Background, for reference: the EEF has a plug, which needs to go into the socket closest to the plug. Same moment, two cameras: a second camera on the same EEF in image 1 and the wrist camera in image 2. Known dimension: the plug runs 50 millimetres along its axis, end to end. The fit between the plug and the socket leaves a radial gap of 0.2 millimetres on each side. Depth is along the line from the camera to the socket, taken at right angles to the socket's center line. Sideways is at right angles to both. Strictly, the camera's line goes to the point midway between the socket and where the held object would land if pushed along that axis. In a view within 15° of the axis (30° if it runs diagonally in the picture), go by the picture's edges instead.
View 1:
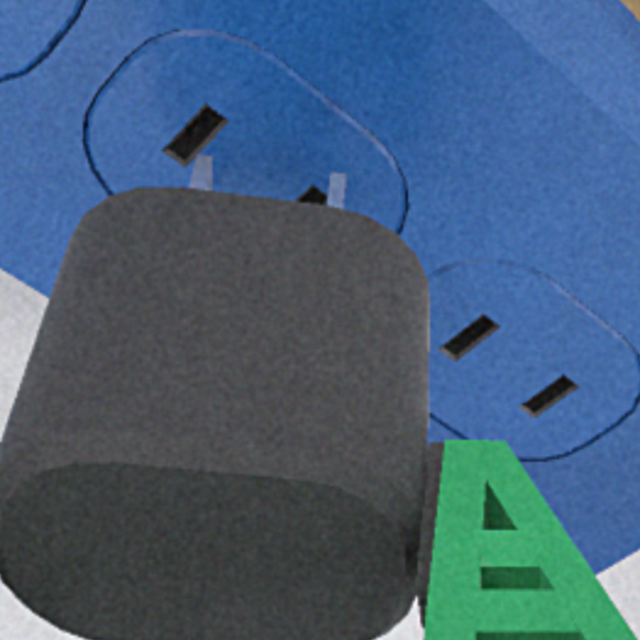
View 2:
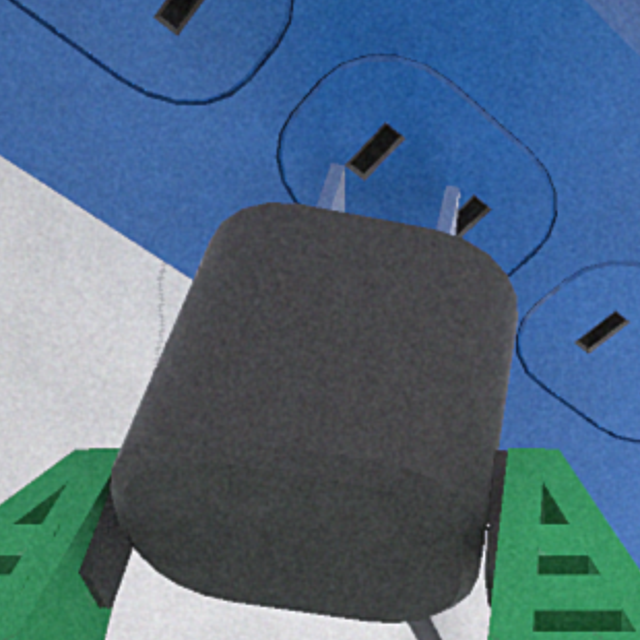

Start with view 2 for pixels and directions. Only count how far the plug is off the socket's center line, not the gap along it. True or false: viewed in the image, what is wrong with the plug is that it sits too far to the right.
False
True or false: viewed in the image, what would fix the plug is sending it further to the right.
True
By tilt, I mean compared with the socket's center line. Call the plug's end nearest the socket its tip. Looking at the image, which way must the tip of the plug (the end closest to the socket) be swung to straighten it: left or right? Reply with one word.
left
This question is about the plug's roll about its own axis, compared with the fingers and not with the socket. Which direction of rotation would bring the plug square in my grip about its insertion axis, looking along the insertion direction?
Counterclockwise
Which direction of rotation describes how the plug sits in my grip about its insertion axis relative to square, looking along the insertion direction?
Clockwise
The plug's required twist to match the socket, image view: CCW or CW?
CW
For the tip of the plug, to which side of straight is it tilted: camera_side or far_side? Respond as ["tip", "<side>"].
["tip", "camera_side"]
